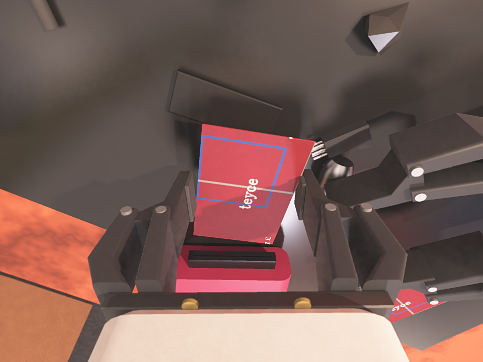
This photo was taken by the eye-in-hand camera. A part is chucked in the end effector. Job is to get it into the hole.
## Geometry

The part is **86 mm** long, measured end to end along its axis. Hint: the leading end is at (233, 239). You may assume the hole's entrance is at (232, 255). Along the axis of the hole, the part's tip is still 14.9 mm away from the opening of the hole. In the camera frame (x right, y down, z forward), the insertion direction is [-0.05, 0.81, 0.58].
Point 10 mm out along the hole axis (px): (233, 246)
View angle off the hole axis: 39°
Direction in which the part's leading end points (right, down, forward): [-0.17, 0.72, 0.67]
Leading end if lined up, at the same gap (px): (233, 241)
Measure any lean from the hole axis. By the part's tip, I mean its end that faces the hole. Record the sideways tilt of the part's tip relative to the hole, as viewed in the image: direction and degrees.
Left, 7°
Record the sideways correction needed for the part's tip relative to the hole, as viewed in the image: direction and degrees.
Right, 7°
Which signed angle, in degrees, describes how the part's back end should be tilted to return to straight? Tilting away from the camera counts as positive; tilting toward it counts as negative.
+7°
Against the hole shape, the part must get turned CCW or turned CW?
CCW
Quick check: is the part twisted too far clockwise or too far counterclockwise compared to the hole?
clockwise
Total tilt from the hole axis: 10°
